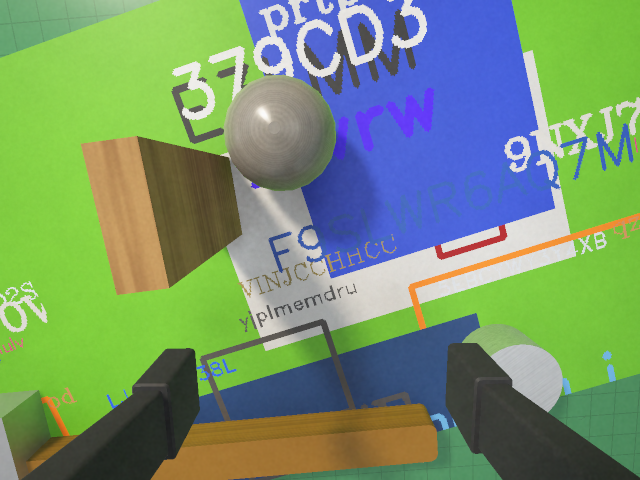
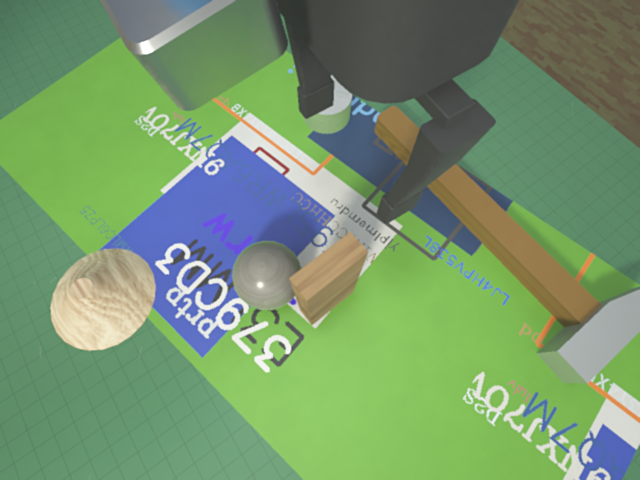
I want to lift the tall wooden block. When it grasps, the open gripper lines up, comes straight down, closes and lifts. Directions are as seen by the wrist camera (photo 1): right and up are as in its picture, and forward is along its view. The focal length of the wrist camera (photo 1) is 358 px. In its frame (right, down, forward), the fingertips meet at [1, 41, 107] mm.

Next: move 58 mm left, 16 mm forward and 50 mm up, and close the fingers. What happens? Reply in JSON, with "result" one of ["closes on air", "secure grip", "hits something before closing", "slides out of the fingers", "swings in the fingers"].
{"result": "secure grip"}

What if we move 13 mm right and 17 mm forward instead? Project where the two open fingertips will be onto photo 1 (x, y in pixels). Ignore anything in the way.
[252, 360] and [466, 356]

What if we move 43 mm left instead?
[55, 380] and [303, 375]

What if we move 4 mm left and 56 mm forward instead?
[230, 332] and [393, 328]
